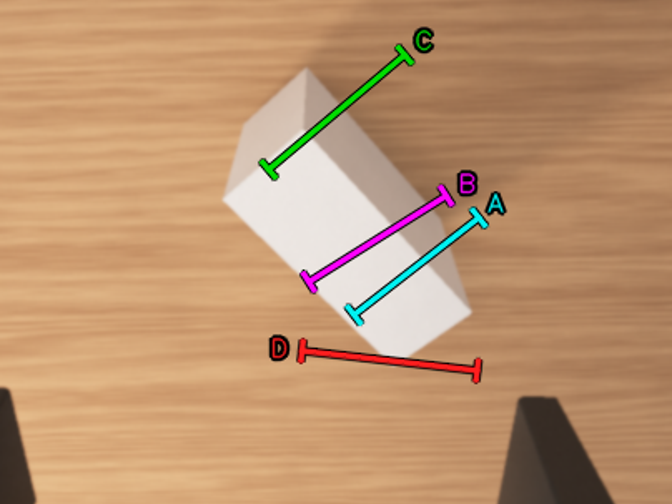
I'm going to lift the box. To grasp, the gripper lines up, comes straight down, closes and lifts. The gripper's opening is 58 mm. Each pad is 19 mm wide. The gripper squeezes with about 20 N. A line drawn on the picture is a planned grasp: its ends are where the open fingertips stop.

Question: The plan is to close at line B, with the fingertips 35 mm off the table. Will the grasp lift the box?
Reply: Yes
